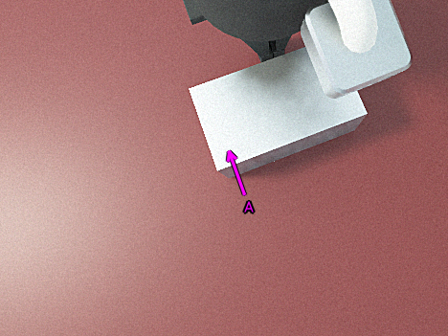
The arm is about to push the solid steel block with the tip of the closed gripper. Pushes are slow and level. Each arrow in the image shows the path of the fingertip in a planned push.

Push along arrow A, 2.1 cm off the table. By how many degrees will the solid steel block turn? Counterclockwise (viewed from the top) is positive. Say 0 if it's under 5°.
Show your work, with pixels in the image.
The push goes from [244, 194] to [229, 152].
In the image, it goes mostly up.
The center of mass is at [278, 111].
The push's line passes left of the center of mass.
Pushing up, left of the center of mass, turns it clockwise.
Answer: -18
